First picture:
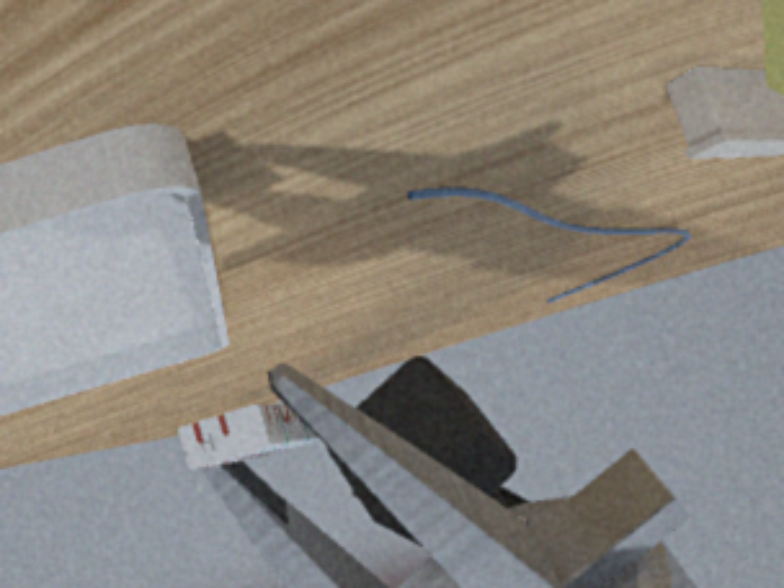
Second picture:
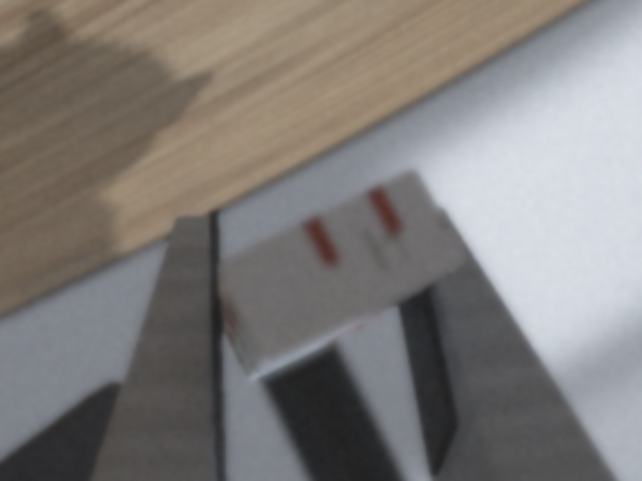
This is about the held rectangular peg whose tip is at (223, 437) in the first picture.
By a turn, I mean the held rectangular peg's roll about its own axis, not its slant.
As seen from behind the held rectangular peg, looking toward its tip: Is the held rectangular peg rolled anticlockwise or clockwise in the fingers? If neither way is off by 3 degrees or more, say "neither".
anticlockwise
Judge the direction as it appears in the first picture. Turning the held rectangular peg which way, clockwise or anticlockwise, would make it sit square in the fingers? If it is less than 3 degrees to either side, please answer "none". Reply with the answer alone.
anticlockwise
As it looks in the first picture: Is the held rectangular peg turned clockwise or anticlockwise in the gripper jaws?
clockwise
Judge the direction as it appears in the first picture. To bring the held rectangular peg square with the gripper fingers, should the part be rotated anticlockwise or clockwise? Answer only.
anticlockwise
